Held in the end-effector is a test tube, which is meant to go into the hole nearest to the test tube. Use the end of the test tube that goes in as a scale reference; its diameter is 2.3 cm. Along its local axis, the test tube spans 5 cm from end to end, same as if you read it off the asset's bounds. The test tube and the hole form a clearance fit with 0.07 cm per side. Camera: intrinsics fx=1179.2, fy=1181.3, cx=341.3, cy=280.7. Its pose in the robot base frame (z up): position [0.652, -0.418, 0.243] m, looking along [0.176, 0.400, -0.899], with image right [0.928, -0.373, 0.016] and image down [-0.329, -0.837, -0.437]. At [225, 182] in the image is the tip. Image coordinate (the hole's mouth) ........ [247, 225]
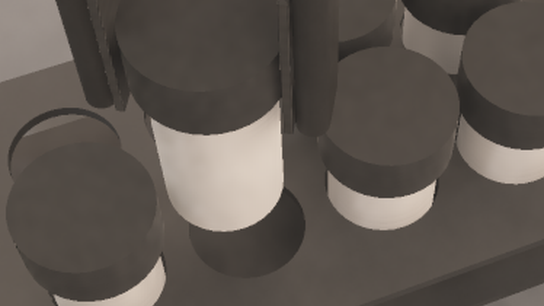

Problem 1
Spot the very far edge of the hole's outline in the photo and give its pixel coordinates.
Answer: [240, 176]
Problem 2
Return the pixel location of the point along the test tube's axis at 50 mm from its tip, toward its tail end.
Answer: [202, 21]
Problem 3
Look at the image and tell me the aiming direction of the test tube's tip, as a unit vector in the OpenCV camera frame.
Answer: [-0.02, 0.44, 0.90]
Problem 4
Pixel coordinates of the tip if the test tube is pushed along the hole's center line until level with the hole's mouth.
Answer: [231, 223]
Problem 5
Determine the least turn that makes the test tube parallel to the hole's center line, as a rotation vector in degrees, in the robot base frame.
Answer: [0, 0, 0]
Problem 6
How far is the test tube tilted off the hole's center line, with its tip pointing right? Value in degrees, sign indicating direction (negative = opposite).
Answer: 0
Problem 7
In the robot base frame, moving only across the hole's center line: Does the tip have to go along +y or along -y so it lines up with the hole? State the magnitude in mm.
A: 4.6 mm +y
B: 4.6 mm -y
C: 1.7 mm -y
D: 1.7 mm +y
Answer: C
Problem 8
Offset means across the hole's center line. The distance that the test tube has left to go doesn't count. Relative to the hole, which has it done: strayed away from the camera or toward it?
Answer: away
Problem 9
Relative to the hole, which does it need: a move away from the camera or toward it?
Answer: toward
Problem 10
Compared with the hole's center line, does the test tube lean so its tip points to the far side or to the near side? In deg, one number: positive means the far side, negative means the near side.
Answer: 0
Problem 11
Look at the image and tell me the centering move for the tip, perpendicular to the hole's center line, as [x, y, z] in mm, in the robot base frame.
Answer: [3.0, -1.7, 0.0]
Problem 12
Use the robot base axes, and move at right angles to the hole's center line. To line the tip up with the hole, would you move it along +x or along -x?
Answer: +x
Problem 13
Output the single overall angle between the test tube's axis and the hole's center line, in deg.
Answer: 0°
